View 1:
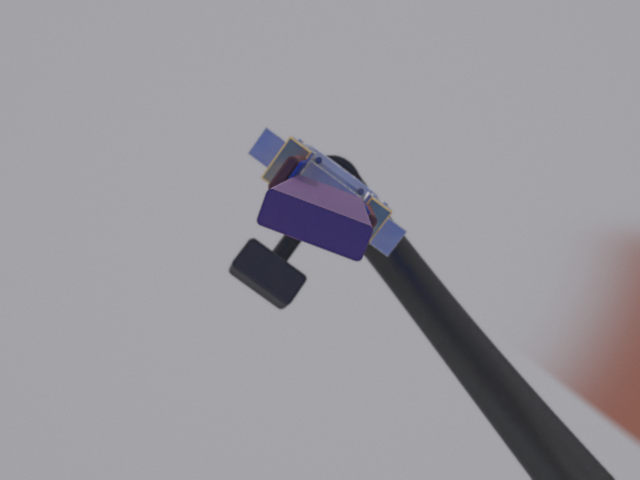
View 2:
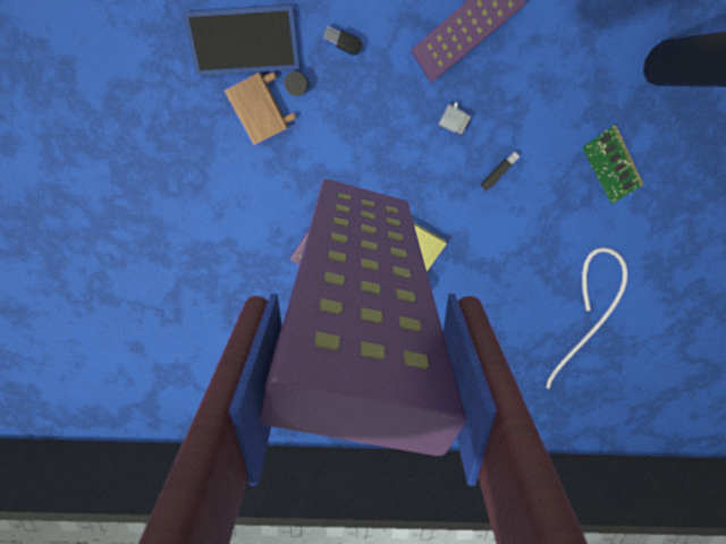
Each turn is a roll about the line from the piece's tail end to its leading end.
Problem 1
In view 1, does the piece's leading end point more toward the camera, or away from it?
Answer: Toward
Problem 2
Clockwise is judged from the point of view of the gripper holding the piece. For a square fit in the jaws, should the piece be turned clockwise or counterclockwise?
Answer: Counterclockwise
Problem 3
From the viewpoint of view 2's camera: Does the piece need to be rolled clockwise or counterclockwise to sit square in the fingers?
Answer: Counterclockwise
